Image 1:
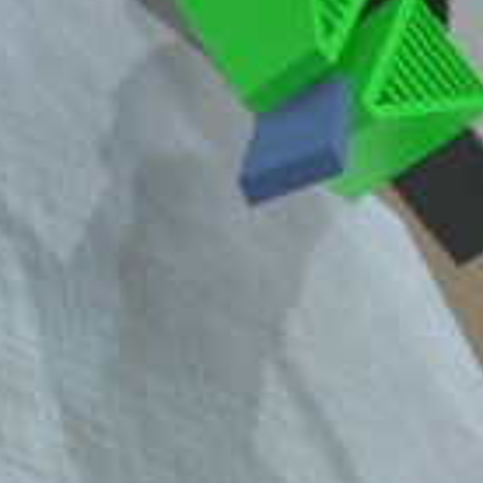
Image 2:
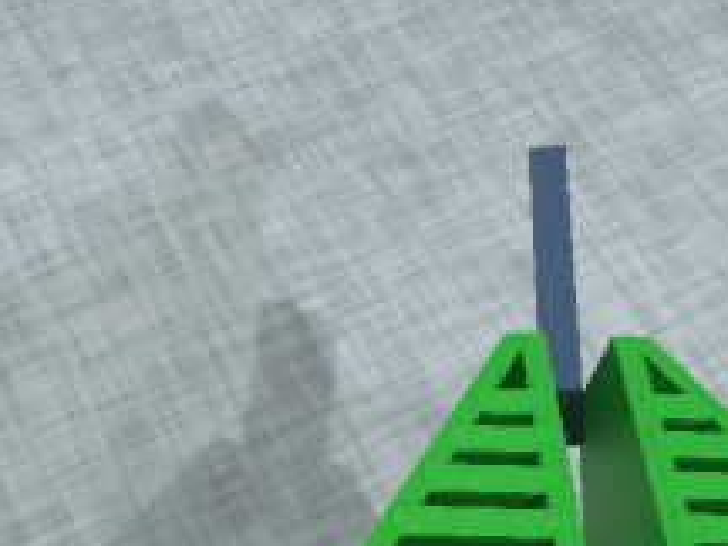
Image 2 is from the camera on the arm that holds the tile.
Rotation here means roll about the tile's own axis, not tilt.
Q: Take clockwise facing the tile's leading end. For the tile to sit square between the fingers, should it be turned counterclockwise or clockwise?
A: counterclockwise

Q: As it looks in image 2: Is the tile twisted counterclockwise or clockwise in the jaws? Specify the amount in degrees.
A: counterclockwise, 15 deg

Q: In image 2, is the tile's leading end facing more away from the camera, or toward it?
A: away

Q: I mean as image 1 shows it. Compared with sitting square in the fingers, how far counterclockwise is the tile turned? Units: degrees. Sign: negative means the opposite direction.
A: -15

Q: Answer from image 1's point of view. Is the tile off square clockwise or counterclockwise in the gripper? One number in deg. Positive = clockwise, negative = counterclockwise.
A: +15
